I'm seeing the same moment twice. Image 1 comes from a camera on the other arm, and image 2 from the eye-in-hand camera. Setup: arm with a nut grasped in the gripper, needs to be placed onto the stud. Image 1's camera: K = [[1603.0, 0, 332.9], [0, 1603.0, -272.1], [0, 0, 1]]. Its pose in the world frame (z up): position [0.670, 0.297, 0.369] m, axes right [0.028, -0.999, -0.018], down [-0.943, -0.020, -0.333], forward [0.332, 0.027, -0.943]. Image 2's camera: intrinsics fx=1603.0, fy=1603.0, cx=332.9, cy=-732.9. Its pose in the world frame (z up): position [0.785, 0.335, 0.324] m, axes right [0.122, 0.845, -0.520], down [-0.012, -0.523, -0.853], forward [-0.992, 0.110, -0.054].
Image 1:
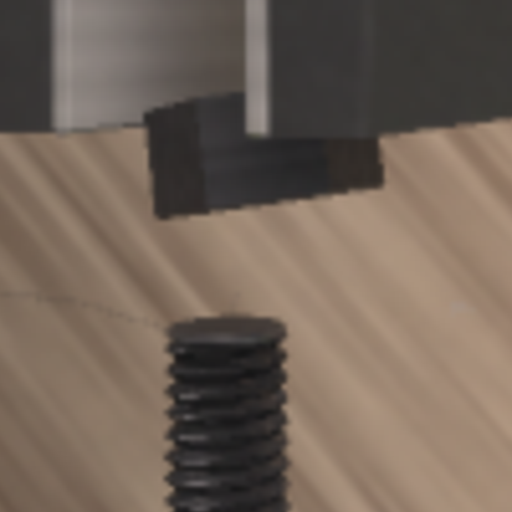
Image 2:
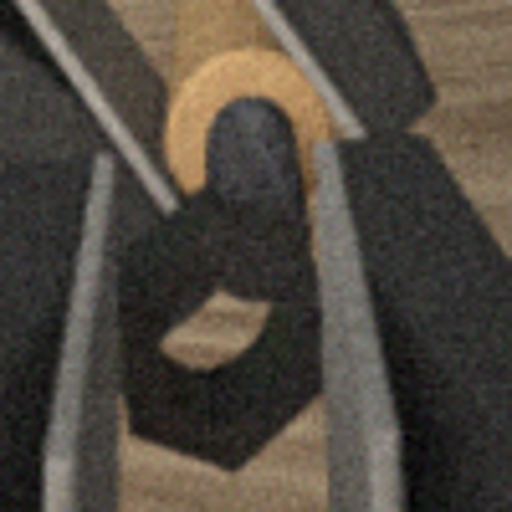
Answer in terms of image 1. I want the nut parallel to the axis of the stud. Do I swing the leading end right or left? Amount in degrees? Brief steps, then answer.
Leading end at (271, 204)
10 mm back along its center line: (251, 46)
If it were straight, that would be at (268, 43)
The difference has a component of 17.2 px left
At about 15.42 px/mm, that's 17.2 / 15.42 = 1.1 mm
Its rear end leans asin(1.1 / 10) = 6° that way, so its leading end points right
Answer: 6° left
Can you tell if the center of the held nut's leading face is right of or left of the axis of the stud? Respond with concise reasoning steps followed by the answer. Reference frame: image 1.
Leading end at (271, 204), stud at (226, 325)
Gap along the axis ≈ 7.6 mm
Pushed straight on, it lands at (272, 330)
Its miss has a component of 46.3 px right
Scale that way ≈ 15.84 px/mm
Offset = 46.3 / 15.84 = 2.9 mm
Answer: right
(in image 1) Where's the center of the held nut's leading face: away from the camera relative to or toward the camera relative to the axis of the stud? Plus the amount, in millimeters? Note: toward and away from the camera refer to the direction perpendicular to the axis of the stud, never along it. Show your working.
Image 1: leading end at (271, 204), stud at (226, 325)
Image 2: leading end at (209, 298), stud at (259, 248)
Let g be the gap along the axis, d the offset away from image 1's camera, and s the offset to the right in image 1
s ≈ 2.9 mm
In image 1 it looks 7.1 mm out along the axis: 0.99 g + 0.17 d = 7.1
In image 2 it looks 2.5 mm out along the axis: 0.38 g + 0.79 d + 0.48 s = 2.5
Solving: g = 7.6 mm, d = -2.2 mm
Answer: 2.2 mm toward
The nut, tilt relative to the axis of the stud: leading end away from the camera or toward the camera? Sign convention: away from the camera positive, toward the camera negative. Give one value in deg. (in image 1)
-6
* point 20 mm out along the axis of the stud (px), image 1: (223, 7)
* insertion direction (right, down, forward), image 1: [0.02, 0.98, -0.19]
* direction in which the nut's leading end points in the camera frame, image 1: [0.14, 0.95, -0.27]
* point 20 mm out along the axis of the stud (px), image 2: (271, 394)
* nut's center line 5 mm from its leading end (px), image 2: (220, 335)
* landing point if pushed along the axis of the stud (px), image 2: (208, 249)
